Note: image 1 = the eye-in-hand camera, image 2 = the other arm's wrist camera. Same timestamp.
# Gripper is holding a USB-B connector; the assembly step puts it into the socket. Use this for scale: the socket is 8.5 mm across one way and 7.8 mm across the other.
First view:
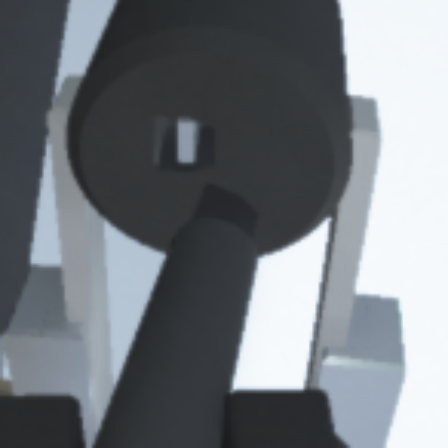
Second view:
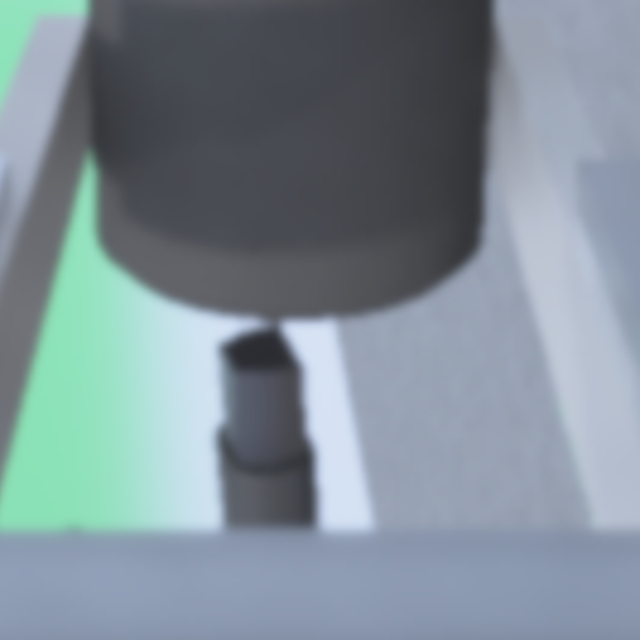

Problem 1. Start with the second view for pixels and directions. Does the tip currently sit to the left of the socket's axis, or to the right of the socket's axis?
left

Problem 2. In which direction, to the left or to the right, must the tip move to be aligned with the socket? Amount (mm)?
right, 6.0 mm

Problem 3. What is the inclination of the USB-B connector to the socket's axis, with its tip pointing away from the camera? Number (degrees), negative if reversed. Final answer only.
-11

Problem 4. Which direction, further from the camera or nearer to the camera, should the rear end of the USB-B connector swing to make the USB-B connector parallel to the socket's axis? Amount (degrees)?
nearer, 11°

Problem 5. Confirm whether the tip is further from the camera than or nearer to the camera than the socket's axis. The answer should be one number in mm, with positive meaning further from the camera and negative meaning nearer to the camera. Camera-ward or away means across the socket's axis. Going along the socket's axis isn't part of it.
-3.3

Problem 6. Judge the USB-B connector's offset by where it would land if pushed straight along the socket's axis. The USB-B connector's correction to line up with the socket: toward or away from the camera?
Away

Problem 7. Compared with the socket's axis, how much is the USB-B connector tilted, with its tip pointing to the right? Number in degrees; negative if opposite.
-3

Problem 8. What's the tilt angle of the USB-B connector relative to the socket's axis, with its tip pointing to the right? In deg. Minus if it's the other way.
-3

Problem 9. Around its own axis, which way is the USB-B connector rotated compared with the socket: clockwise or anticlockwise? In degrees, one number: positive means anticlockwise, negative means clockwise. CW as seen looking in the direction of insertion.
-18
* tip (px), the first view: (223, 218)
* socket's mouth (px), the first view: (184, 145)
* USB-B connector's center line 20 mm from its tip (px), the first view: (198, 300)
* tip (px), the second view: (258, 350)
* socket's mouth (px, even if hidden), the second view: (317, 237)
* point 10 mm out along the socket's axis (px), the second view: (316, 326)
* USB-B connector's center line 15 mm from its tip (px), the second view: (266, 461)
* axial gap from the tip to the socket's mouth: 11.1 mm
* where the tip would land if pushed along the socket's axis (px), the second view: (258, 250)
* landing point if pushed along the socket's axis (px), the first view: (229, 169)

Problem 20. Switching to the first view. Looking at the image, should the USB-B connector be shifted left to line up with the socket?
Yes

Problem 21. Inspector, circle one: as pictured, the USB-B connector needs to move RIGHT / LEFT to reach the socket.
Left
